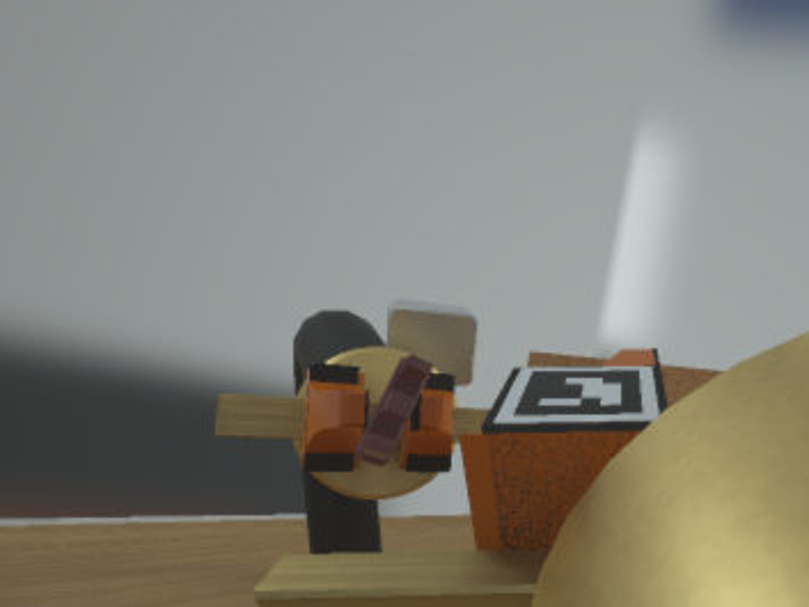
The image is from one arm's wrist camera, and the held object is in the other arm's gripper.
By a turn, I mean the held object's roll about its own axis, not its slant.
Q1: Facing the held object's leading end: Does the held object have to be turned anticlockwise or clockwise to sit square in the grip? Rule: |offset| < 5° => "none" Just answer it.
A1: Anticlockwise
